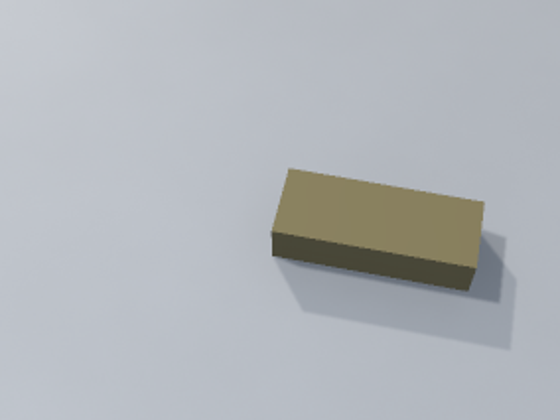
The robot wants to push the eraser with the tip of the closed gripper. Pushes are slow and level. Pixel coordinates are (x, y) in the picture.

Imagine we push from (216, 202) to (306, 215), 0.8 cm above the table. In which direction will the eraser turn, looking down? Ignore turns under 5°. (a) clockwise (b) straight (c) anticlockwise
b
